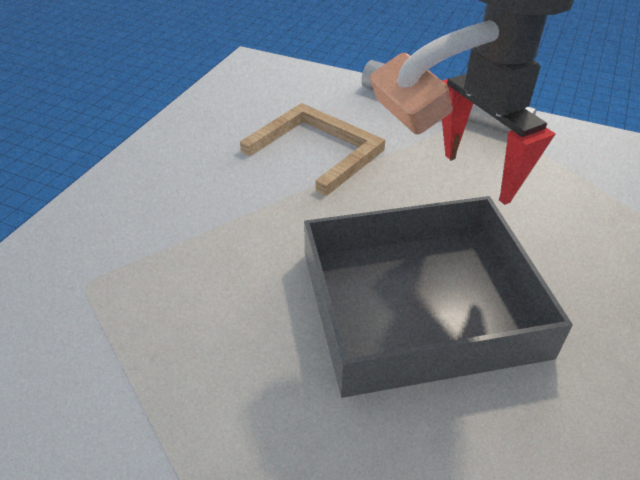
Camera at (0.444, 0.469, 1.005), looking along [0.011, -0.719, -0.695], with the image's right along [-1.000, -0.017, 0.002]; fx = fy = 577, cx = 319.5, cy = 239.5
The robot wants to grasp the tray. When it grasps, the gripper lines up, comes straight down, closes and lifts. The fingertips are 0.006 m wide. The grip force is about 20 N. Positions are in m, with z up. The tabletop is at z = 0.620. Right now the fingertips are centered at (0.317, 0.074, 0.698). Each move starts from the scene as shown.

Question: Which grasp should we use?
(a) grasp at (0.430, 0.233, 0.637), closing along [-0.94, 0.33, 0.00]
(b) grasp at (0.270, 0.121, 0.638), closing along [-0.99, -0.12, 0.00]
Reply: (b)

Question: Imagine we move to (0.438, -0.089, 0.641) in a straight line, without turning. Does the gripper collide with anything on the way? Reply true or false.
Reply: false

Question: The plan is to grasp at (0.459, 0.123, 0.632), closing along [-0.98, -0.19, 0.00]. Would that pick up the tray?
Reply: Yes
